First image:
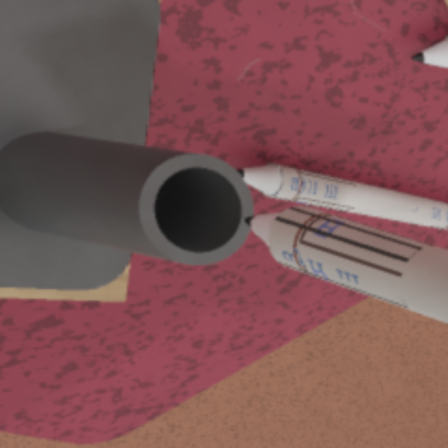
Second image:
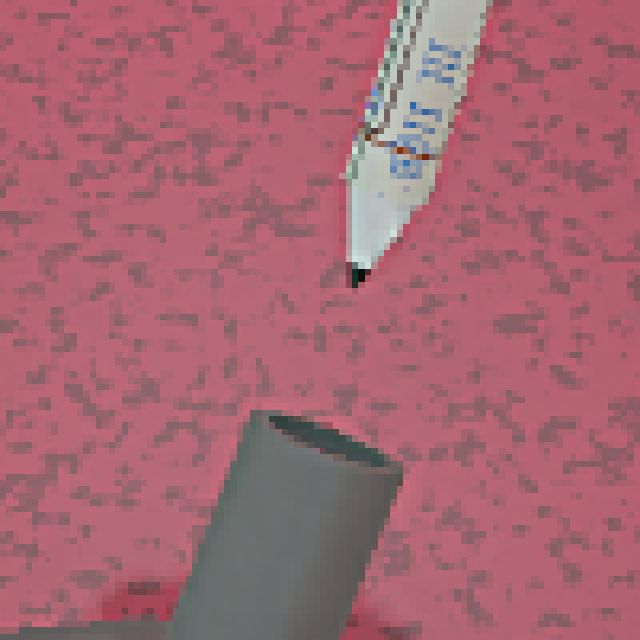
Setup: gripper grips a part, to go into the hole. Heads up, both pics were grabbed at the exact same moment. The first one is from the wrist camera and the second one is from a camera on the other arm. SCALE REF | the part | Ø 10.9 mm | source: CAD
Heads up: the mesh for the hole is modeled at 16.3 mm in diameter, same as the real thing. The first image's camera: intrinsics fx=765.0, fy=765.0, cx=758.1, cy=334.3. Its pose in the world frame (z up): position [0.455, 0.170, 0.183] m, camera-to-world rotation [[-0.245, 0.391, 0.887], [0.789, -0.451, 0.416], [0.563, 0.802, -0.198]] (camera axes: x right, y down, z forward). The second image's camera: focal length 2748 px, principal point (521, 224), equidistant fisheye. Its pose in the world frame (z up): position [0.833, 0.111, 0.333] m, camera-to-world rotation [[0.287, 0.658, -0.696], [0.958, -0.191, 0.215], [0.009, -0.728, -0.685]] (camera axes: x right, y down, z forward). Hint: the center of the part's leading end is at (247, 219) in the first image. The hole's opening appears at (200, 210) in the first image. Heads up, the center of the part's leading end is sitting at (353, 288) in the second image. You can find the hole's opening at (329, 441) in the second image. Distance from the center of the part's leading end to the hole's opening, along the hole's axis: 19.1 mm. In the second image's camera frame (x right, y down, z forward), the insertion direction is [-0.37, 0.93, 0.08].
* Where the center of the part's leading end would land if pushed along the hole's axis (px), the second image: (298, 426)
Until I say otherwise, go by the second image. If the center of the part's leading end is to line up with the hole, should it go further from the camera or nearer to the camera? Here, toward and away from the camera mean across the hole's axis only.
Nearer
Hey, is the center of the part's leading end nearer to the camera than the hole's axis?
No
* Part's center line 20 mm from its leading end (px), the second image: (401, 139)
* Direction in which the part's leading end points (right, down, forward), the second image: [-0.32, 0.94, 0.16]
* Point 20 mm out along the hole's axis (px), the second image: (386, 296)
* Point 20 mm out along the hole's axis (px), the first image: (275, 224)
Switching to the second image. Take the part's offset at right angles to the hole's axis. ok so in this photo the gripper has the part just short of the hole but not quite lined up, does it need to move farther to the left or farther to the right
farther to the right
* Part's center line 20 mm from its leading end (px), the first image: (326, 246)
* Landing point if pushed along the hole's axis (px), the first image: (174, 206)
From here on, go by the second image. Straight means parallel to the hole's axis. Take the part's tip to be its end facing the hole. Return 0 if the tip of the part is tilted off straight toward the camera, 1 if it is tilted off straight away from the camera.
1
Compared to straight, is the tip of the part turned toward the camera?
No
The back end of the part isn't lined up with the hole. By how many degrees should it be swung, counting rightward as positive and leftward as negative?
+3°
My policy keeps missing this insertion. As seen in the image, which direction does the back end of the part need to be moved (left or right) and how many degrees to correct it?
Right, 3 degrees
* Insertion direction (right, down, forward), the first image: [-0.93, -0.18, 0.33]
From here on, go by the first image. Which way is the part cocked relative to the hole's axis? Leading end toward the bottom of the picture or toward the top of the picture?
Up
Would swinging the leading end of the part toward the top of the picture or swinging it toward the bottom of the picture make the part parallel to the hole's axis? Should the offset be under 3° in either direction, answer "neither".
Down
